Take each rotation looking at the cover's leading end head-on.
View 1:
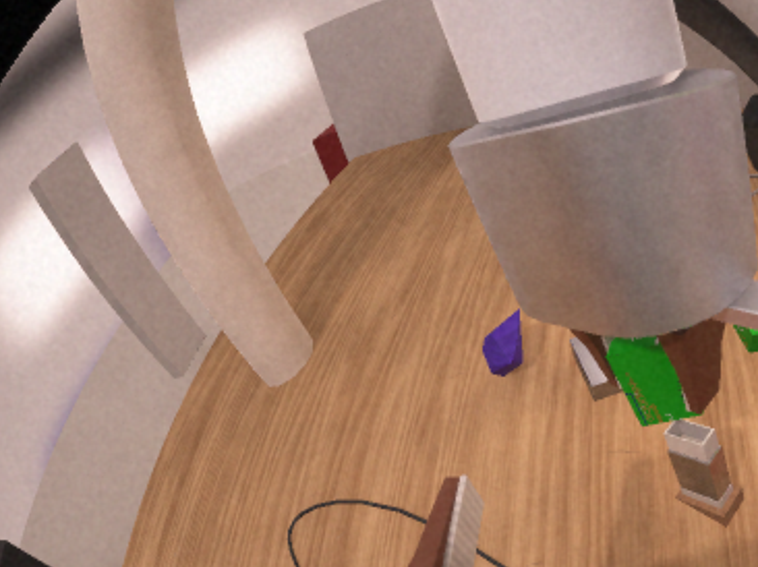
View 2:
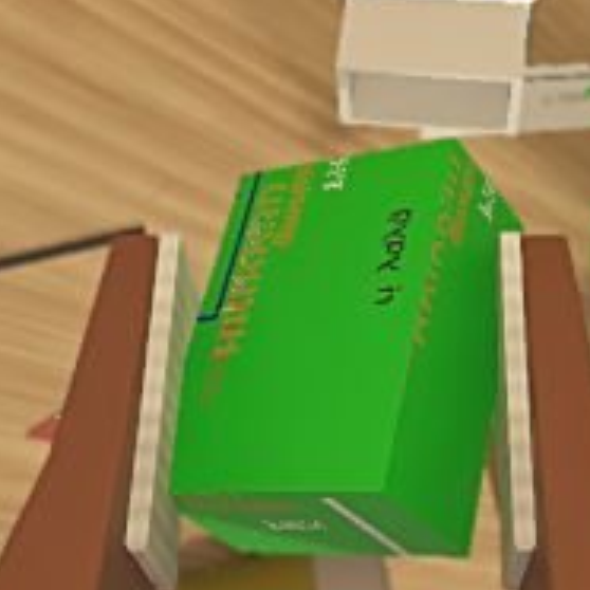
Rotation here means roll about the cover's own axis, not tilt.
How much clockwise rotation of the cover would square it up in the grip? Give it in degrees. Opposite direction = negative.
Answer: -29
